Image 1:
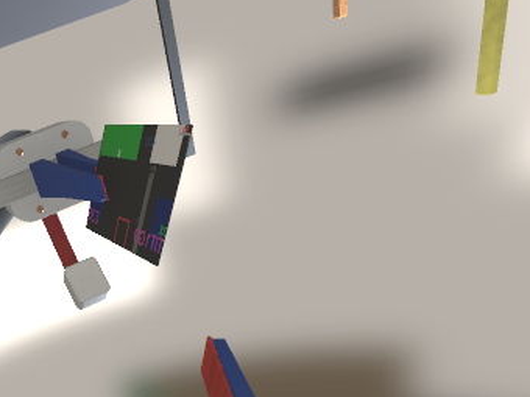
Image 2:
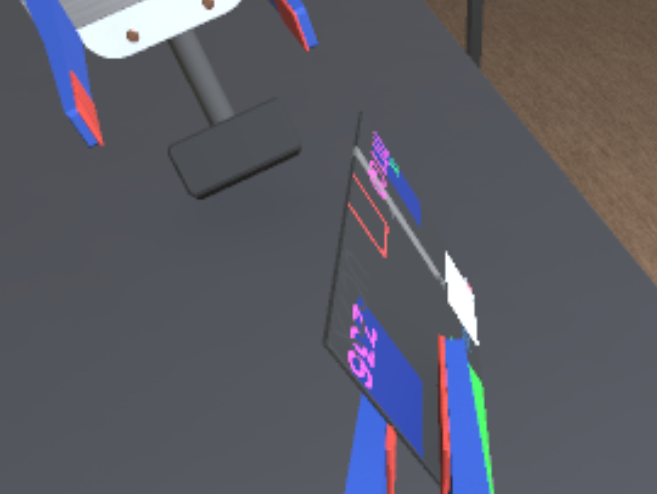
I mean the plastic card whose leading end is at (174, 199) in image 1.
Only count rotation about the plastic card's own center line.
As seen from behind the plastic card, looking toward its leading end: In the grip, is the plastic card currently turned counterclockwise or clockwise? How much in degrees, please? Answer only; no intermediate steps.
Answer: counterclockwise, 29.7°
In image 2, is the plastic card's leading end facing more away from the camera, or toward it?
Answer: away
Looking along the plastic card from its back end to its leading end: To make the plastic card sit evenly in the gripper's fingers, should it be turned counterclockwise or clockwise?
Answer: clockwise
